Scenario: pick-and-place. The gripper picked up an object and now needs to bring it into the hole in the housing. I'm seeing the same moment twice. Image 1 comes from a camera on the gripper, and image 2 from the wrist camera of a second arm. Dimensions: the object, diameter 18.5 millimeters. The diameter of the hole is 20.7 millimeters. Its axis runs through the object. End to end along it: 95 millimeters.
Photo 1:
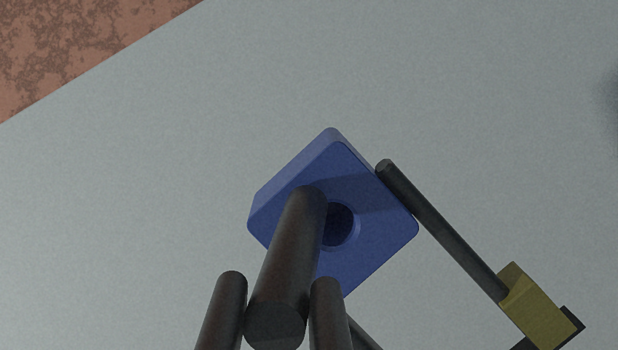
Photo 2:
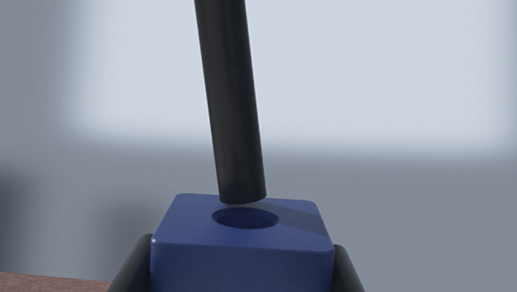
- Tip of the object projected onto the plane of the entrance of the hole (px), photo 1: [306, 203]
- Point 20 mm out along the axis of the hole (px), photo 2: [248, 163]
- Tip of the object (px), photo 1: [306, 204]
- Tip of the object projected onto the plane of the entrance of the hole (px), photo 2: [242, 204]
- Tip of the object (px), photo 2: [243, 197]
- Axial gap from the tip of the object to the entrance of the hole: 3.1 mm

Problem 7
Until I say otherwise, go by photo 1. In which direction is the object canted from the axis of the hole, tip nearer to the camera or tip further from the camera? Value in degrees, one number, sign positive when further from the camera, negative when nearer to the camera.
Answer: -6

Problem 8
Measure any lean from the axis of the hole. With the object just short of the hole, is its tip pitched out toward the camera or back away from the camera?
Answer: Out toward the camera
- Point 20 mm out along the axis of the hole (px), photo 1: [335, 239]

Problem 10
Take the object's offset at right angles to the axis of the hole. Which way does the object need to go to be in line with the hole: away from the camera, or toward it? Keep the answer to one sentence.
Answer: It needs to go away from the camera.
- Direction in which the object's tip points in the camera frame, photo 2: [0.11, 0.98, 0.19]
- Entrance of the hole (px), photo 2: [245, 217]

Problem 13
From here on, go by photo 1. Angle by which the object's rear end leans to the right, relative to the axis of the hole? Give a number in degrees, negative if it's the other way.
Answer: -8

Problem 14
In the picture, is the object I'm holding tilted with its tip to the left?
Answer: No
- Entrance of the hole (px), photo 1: [332, 225]
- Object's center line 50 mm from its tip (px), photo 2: [227, 68]

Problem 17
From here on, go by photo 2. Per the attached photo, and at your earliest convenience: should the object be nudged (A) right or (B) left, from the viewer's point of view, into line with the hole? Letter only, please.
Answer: A
